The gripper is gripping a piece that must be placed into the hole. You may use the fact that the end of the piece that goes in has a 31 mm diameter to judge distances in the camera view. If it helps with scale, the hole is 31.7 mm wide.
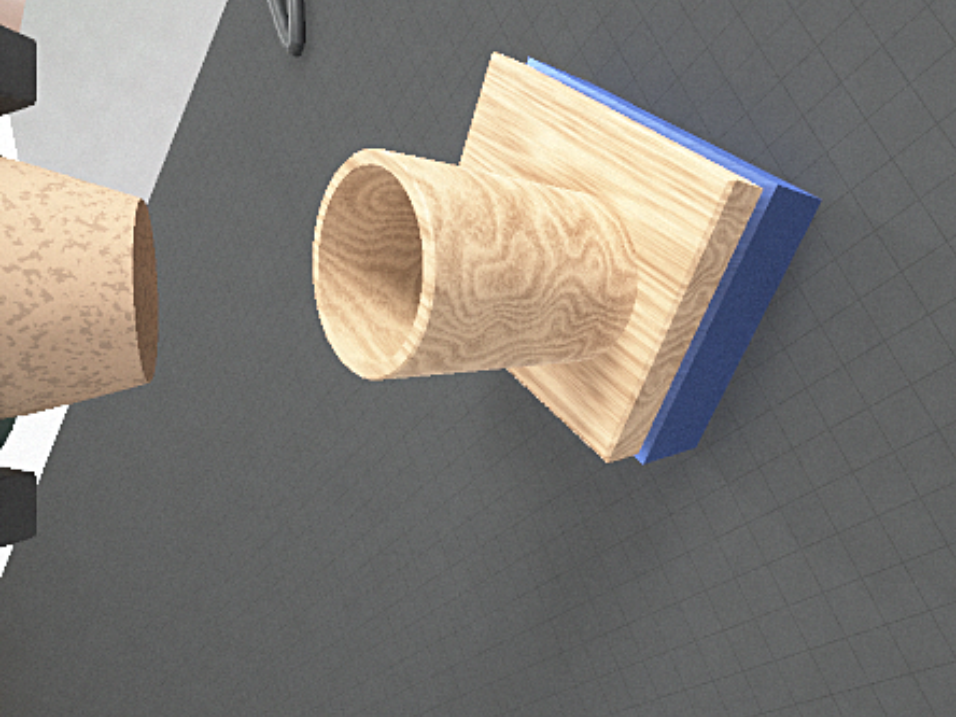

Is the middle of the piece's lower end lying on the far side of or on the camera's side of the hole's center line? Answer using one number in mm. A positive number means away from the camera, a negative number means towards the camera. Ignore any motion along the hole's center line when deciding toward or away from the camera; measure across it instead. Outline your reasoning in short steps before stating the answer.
Leading end at (146, 291), hole at (366, 265)
Gap along the axis ≈ 25.6 mm
Pushed straight in, it lands at (344, 295)
Its miss has a component of 22.2 px away from the camera
Scale that way ≈ 3.16 px/mm
Offset = 22.2 / 3.16 = 7.0 mm
So: 7.0
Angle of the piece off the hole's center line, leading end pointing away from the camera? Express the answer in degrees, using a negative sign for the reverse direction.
-20
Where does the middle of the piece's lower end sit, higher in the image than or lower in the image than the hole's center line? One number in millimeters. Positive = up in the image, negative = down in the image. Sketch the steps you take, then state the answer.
Leading end at (146, 291), hole at (366, 265)
Gap along the axis ≈ 25.6 mm
Pushed straight in, it lands at (344, 295)
Its miss has a component of 30.3 px down in the image
Scale that way ≈ 6.18 px/mm
Offset = 30.3 / 6.18 = 4.9 mm
So: -4.9
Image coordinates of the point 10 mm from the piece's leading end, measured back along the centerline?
(40, 289)
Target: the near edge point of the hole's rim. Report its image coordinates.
(423, 266)
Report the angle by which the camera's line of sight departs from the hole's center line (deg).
62 degrees
